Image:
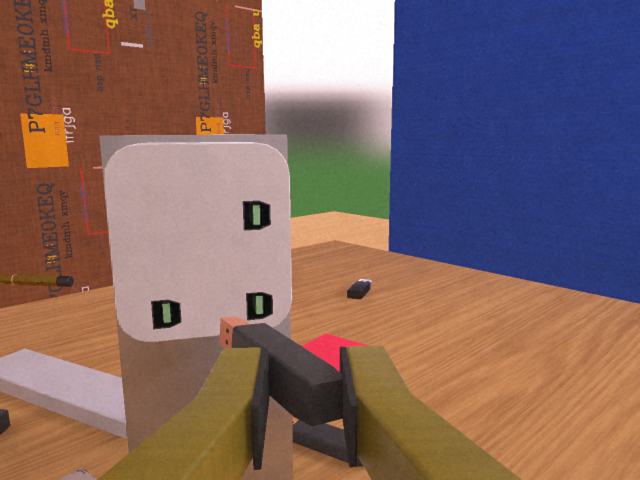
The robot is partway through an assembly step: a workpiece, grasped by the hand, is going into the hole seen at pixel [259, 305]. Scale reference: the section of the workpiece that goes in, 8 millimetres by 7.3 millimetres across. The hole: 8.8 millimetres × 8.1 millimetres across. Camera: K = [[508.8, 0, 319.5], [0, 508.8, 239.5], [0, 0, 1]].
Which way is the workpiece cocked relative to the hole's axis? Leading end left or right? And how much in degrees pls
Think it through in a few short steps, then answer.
Leading end at (230,329)
50 mm back along its center line: (322,397)
If it were straight, that would be at (251,416)
The difference has a component of 73.7 px right
At about 4.71 px/mm, that's 73.7 / 4.71 = 15.6 mm
Its tail end leans asin(15.6 / 50) = 18° that way, so its leading end points left
Answer: 18° left
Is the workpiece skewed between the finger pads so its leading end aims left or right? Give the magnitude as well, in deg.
31° left
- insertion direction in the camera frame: [-0.25, -0.20, 0.95]
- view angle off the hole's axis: 20°
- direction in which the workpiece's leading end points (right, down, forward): [-0.55, -0.16, 0.82]
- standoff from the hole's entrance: 18.1 mm
